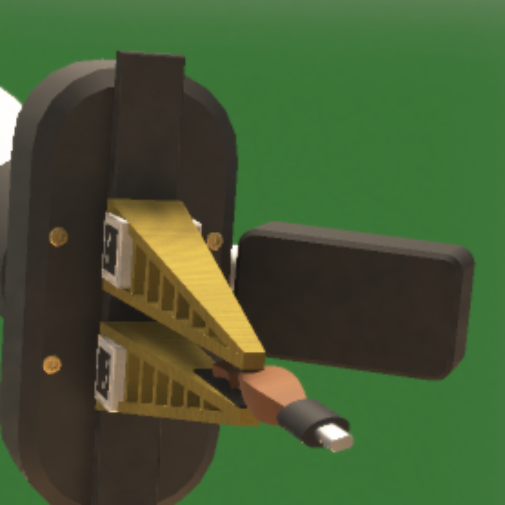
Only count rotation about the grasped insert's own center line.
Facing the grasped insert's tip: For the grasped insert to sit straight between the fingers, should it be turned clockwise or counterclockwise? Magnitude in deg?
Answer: Clockwise, 17 deg
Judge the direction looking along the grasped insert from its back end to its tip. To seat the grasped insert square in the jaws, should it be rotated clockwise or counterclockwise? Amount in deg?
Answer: Counterclockwise, 17 deg
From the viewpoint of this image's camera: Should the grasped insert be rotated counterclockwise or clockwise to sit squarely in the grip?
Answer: Clockwise
